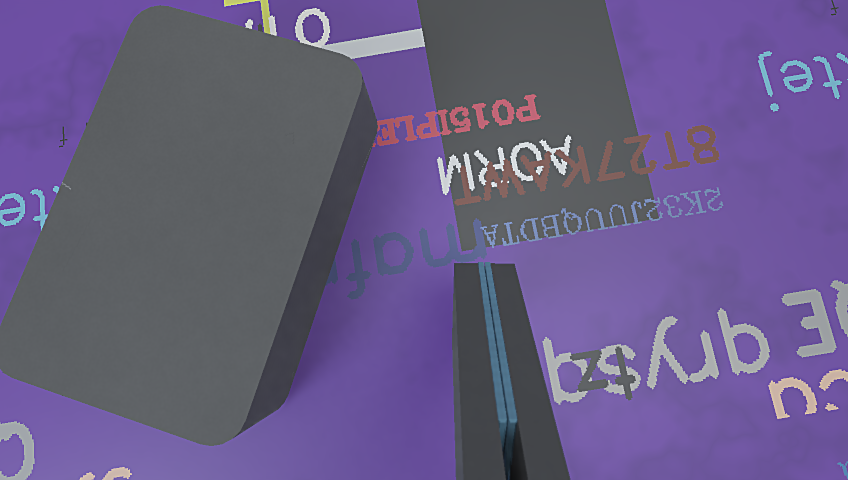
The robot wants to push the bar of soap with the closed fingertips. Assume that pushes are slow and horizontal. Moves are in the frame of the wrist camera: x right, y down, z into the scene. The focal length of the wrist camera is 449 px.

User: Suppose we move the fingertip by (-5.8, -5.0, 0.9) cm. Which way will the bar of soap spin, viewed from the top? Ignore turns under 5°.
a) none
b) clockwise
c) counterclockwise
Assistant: c
